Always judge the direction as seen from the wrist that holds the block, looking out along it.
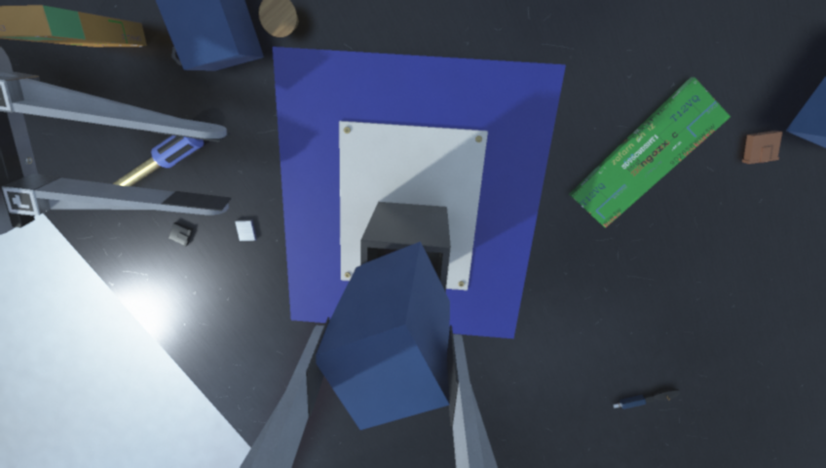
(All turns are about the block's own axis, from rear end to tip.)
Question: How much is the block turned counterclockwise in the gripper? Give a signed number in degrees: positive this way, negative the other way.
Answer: 29
